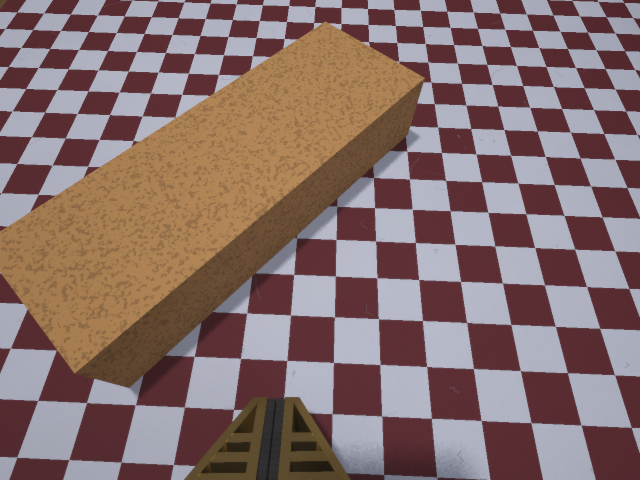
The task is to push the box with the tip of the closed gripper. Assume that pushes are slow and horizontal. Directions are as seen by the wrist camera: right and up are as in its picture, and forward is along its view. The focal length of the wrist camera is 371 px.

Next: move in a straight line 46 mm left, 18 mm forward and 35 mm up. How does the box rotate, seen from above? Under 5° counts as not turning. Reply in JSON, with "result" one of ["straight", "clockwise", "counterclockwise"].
{"result": "clockwise"}
